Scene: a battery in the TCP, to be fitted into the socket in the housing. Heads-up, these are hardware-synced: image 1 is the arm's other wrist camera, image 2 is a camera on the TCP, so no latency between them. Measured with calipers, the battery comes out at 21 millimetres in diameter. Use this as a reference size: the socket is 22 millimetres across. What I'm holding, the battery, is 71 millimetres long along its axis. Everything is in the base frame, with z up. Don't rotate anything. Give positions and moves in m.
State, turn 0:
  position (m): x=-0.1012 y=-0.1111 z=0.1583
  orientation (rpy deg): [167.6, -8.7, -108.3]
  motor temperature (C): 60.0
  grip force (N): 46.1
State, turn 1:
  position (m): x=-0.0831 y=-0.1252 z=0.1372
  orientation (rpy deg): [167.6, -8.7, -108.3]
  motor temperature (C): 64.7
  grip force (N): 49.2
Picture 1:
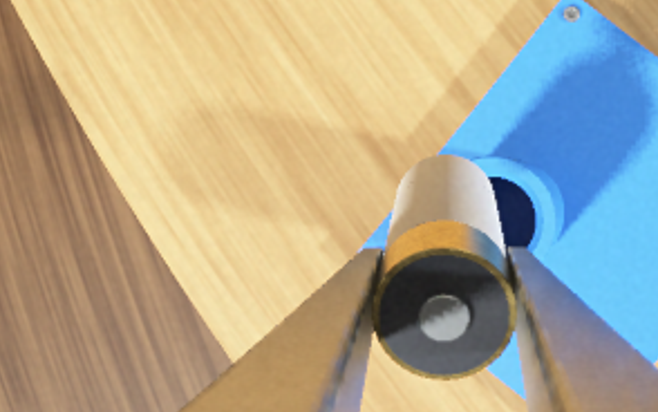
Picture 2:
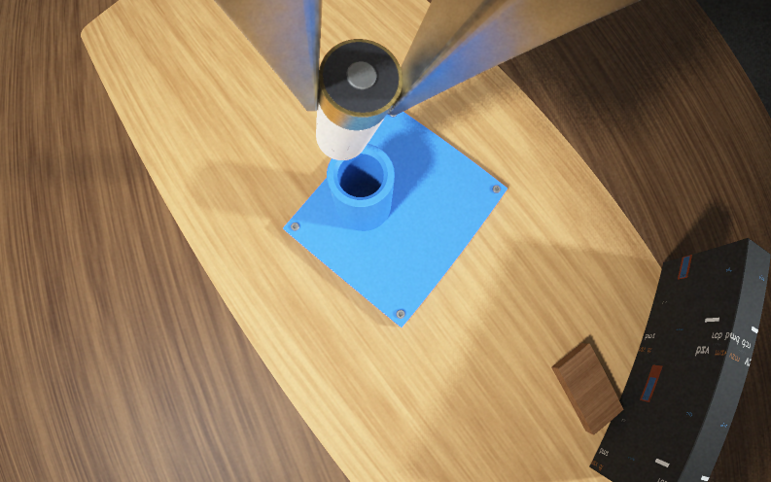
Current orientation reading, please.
[167.6, -8.7, -108.3]
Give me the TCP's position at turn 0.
x=-0.1012 y=-0.1111 z=0.1583
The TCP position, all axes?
x=-0.0831 y=-0.1252 z=0.1372
